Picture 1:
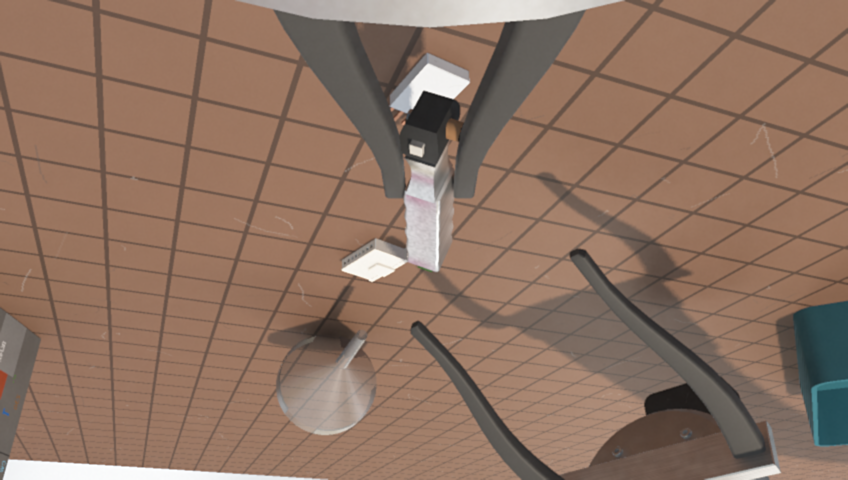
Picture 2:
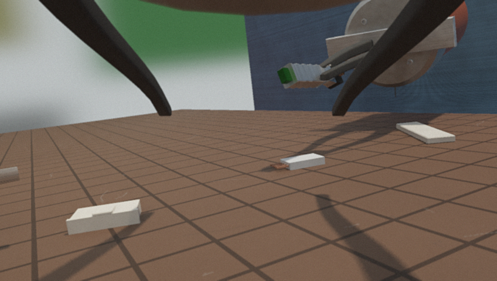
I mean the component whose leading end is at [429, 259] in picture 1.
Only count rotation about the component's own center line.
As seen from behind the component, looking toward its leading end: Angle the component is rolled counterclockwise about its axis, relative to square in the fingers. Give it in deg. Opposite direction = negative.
-22

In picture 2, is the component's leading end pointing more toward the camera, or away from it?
Toward

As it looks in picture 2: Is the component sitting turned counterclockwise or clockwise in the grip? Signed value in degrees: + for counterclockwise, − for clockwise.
22
